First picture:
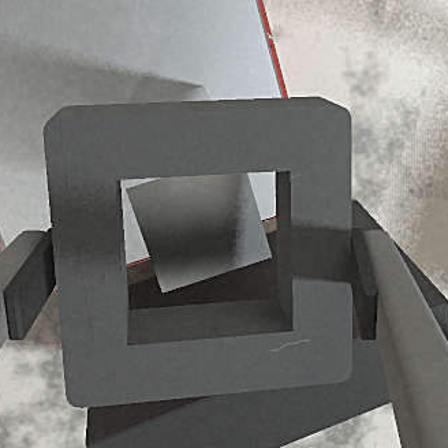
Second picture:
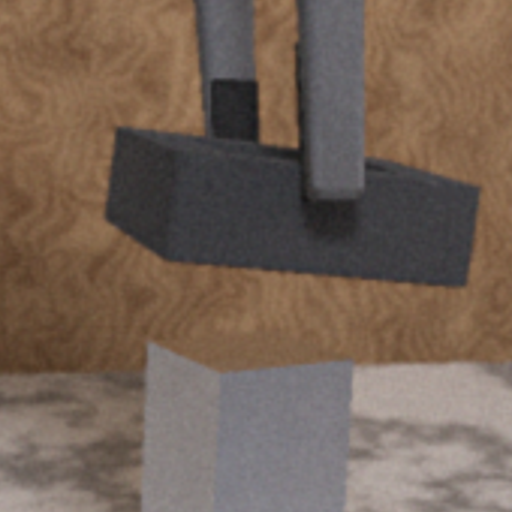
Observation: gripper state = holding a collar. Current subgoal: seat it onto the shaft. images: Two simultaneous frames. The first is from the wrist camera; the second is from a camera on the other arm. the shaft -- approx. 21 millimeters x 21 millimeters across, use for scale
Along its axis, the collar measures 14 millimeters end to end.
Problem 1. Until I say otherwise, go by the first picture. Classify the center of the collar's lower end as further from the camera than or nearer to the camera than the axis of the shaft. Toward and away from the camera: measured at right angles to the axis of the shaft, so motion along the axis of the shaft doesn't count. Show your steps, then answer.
The first picture: leading end at (201, 232), shaft at (201, 224)
The second picture: leading end at (279, 253), shaft at (250, 350)
Let g be the gap along the axis, d the offset away from the first picture's camera, and s the offset to the right in the first picture
s ≈ -0.3 mm
In the first picture it looks 1.3 mm out along the axis: 0.36 g + 0.93 d = 1.3
In the second picture it looks 13.8 mm out along the axis: 0.97 g - 0.1 d - 0.2 s = 13.8
Solving: g = 13.8 mm, d = -3.9 mm
Answer: Nearer
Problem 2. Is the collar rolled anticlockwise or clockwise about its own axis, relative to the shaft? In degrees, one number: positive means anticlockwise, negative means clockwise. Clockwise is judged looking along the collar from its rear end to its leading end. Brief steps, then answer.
Across its leading end, its midline runs from (65, 241) to (330, 224)
Matched to the shaft, that would run from (73, 273) to (325, 192)
So it's rolled about 15° clockwise
Answer: -15
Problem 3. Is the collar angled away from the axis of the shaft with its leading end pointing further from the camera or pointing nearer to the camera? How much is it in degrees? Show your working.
Leading end at (201, 232)
10 mm back along its center line: (206, 250)
If it were straight, that would be at (208, 256)
The difference has a component of 6.3 px nearer to the camera
At about 6.25 px/mm, that's 6.3 / 6.25 = 1.0 mm
Its rear end leans asin(1.0 / 10) = 6° that way, so its leading end points further from the camera
Answer: Further, 6°
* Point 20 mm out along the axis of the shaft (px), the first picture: (214, 269)
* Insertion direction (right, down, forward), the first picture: [-0.20, -0.29, 0.94]
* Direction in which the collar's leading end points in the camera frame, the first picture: [-0.16, -0.20, 0.97]
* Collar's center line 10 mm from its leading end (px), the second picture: (288, 183)
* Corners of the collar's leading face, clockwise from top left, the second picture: (100, 219), (370, 246), (471, 289), (163, 261)
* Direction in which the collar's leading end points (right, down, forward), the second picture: [-0.15, 0.99, 0.06]
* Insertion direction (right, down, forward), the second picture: [-0.07, 0.99, 0.13]
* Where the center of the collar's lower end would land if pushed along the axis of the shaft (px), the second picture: (274, 347)
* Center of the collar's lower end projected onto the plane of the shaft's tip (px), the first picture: (193, 204)
